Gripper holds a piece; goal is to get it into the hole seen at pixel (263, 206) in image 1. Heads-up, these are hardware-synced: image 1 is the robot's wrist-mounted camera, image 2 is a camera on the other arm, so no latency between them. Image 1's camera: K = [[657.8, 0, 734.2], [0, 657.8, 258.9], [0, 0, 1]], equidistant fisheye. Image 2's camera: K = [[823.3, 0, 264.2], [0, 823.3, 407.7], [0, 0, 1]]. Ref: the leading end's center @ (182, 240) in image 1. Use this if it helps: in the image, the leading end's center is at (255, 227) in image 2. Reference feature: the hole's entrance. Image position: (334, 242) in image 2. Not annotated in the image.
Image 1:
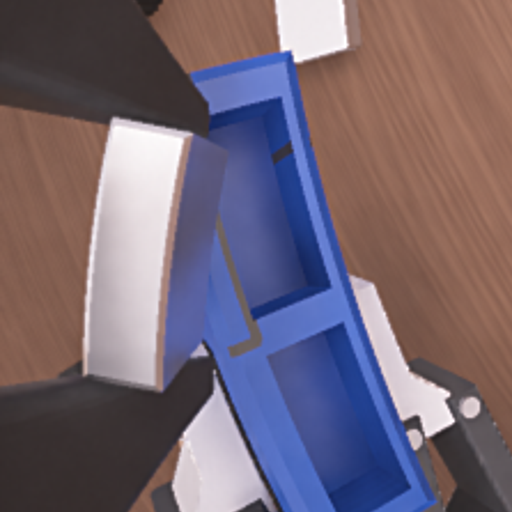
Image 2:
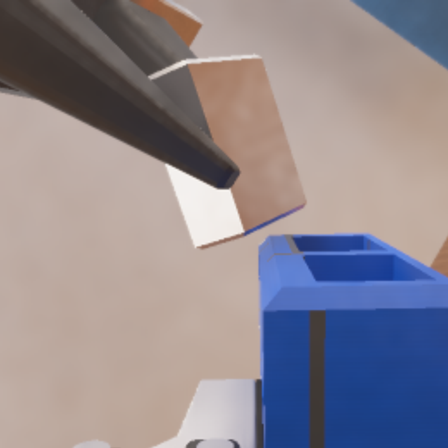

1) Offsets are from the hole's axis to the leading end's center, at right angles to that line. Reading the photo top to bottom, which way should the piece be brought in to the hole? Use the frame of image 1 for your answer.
Toward the top
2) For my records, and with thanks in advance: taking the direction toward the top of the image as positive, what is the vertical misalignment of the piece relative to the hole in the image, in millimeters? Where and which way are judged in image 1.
-5.3 mm
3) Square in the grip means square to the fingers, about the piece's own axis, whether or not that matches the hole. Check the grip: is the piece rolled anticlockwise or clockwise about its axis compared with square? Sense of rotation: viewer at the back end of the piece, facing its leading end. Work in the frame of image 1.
clockwise
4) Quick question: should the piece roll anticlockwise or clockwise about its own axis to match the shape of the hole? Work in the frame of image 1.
anticlockwise
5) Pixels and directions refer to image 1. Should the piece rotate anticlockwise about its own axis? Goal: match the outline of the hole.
yes
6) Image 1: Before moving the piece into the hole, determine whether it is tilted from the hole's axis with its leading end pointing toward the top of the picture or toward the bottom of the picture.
up
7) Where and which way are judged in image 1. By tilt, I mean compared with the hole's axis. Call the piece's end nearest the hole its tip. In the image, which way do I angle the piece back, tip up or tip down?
Tip down
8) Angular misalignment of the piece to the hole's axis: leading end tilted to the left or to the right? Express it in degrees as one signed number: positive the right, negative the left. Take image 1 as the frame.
17
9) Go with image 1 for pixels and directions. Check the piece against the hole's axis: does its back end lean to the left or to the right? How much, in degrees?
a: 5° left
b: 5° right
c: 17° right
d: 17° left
d
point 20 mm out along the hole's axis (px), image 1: (293, 193)
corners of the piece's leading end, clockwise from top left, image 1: (172, 146), (223, 156), (199, 333), (148, 324)
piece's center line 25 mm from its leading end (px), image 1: (134, 255)
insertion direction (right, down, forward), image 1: [-0.79, 0.01, 0.61]
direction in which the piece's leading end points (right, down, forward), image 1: [-0.57, -0.09, 0.81]
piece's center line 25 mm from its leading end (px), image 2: (206, 80)
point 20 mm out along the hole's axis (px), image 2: (335, 121)
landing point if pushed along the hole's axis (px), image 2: (256, 244)
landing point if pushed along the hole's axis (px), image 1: (181, 241)
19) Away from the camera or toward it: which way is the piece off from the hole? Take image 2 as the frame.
toward
